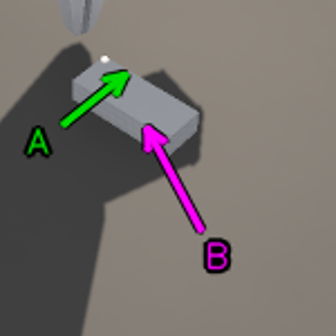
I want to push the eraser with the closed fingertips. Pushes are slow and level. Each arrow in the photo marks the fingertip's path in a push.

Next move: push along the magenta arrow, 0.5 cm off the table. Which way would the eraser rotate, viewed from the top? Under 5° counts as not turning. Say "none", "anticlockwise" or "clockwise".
anticlockwise
